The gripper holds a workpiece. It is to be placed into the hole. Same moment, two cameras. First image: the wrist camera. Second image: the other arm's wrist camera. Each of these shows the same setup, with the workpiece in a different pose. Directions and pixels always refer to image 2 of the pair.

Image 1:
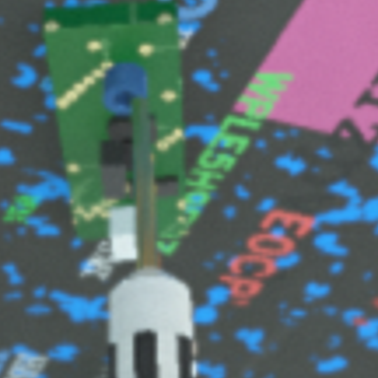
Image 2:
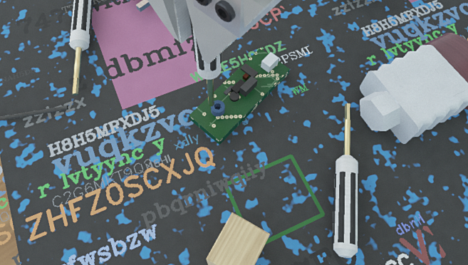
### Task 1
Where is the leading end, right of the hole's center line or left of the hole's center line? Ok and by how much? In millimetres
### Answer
Left, 3 mm
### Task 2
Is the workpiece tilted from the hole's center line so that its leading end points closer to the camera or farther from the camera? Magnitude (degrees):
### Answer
0°
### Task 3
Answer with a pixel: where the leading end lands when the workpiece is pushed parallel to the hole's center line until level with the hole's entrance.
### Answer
(211, 106)
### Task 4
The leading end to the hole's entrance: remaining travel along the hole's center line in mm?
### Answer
3 mm

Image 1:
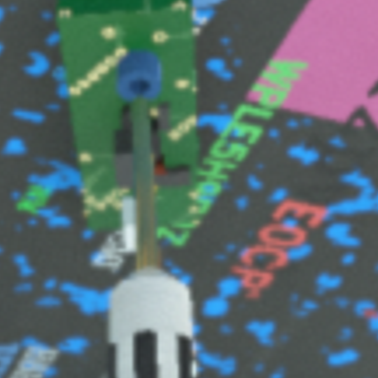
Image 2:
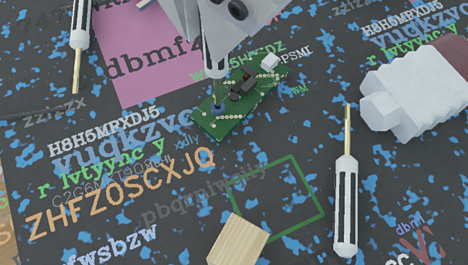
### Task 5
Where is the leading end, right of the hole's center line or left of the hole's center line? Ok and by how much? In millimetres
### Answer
0 mm
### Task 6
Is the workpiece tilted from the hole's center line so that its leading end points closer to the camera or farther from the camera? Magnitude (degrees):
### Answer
0°
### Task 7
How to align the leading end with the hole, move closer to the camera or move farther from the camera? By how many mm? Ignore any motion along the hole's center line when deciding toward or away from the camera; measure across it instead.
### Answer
0 mm
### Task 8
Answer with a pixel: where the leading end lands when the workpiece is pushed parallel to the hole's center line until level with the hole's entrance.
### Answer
(217, 106)
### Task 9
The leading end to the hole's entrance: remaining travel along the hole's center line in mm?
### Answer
3 mm

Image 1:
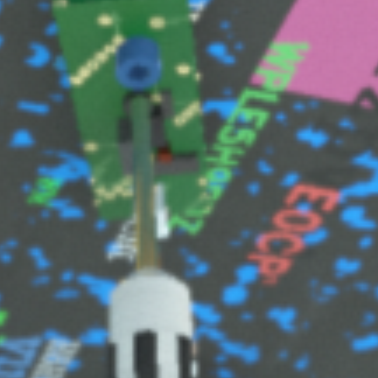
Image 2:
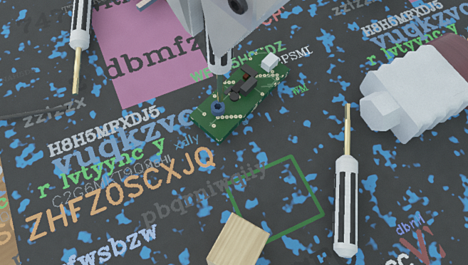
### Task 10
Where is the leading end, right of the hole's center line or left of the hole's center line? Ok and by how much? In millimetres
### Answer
Right, 1 mm
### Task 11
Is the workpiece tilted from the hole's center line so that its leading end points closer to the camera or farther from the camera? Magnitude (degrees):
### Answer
0°
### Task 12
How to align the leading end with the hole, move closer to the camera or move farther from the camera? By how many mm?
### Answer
Closer, 1 mm
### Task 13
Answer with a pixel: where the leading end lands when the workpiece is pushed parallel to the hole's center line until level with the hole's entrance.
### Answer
(220, 104)
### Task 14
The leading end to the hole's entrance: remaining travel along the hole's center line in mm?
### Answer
4 mm

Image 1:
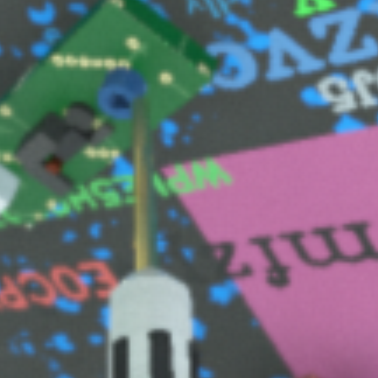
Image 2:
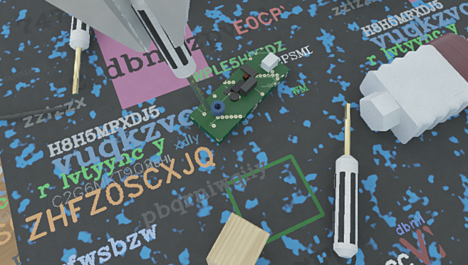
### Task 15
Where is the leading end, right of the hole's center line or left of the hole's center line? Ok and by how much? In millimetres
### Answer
Left, 5 mm
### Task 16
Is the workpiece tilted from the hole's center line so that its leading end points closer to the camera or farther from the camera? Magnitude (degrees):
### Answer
Closer, 9°
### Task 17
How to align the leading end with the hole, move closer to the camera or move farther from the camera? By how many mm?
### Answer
Farther, 3 mm
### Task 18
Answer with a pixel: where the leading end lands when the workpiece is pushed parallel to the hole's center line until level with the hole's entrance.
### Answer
(208, 111)
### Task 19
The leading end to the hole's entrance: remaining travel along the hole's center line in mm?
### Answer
3 mm

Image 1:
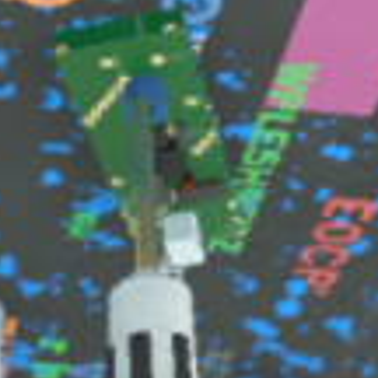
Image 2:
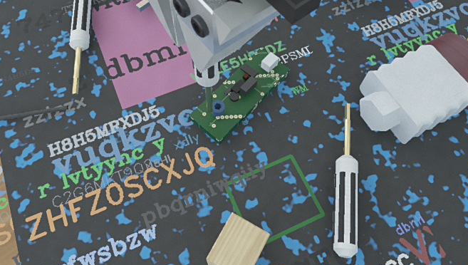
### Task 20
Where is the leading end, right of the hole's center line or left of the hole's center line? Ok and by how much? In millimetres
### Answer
Left, 4 mm
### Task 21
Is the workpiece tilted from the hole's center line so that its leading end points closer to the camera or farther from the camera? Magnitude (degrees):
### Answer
0°
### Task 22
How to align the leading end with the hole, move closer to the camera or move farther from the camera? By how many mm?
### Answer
Farther, 4 mm
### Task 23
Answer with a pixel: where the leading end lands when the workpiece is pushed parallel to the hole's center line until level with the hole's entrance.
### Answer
(210, 112)
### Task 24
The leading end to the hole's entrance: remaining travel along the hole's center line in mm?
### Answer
2 mm
